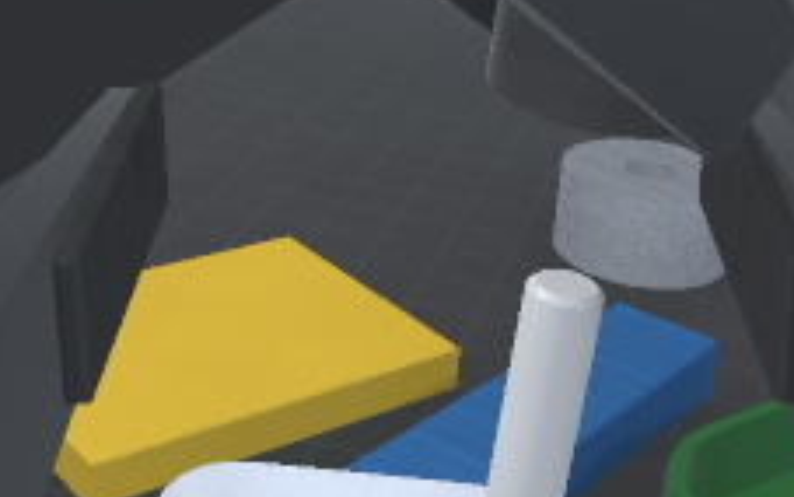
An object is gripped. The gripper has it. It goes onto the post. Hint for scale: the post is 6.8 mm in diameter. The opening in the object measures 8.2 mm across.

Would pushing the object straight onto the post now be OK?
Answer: Yes. It's lined up and straight, so slide it straight on.
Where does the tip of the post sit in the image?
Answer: (566, 283)
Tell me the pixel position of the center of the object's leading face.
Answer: (598, 98)
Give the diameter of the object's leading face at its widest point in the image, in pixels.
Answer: 232 px
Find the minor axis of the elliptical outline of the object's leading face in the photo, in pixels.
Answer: 67 px
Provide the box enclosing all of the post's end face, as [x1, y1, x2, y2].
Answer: [534, 269, 598, 298]
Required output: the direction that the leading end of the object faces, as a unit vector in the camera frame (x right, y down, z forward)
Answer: [-0.16, 0.95, 0.26]
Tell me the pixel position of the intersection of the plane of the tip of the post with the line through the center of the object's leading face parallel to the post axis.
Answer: (562, 280)
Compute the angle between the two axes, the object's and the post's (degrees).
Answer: 0°
